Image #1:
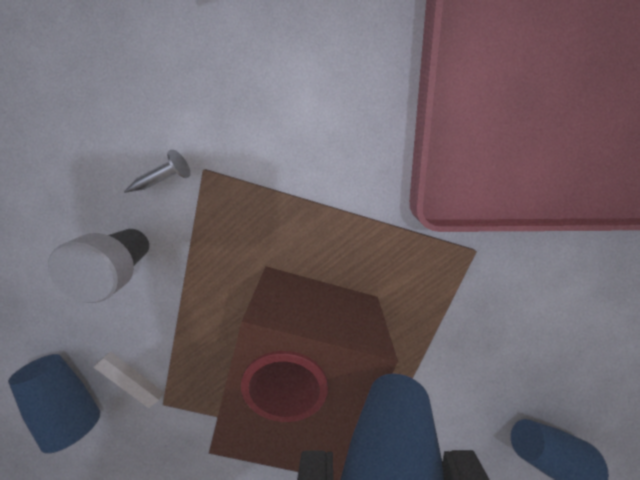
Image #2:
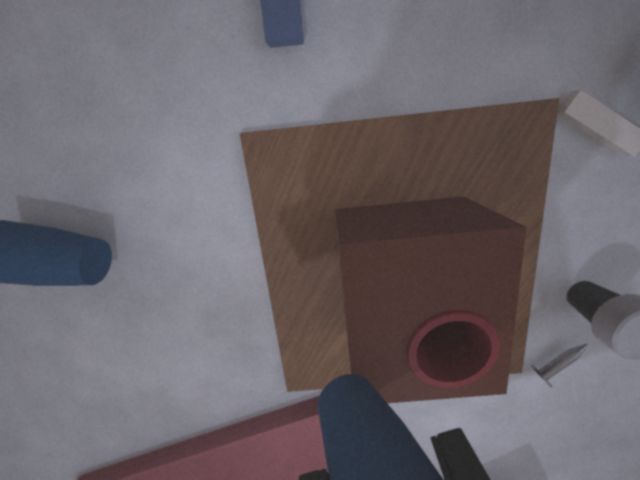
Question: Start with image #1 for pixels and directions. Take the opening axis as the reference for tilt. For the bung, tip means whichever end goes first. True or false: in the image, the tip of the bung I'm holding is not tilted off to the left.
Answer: True
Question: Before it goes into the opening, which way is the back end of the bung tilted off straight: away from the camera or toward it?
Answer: The back end is tilted 2.4° toward the camera.
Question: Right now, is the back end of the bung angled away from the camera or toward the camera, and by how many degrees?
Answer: Toward the camera, 2.4 degrees
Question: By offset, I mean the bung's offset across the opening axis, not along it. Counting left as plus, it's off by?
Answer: -42 mm
